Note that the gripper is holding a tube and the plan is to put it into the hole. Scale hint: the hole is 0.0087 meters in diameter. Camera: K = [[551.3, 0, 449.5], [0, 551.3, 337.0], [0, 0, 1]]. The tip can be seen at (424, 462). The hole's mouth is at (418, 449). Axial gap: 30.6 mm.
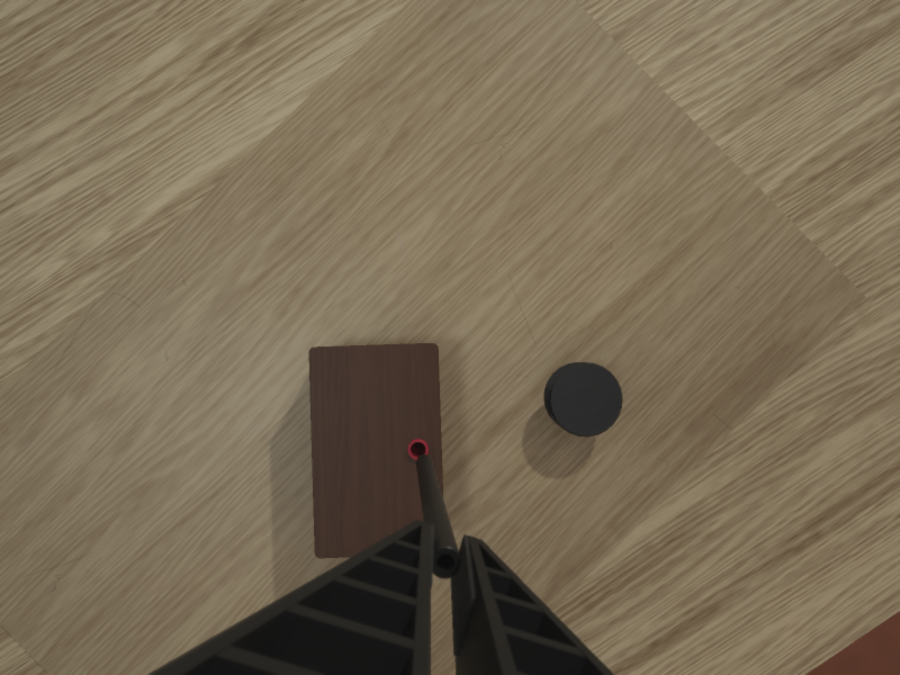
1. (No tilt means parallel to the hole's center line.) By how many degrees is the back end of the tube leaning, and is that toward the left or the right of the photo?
4°, toward the right.
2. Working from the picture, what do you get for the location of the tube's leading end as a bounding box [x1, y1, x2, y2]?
[415, 454, 432, 471]
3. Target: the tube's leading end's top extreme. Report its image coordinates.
(424, 454)
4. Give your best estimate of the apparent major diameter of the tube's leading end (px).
17 px
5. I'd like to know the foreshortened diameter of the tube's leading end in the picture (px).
16 px
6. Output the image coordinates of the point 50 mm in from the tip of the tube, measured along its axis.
(429, 486)
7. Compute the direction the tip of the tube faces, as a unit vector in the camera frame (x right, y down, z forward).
[-0.09, 0.03, 1.00]
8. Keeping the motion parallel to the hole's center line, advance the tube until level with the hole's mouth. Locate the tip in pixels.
(425, 451)
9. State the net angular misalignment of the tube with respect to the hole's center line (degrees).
4 degrees
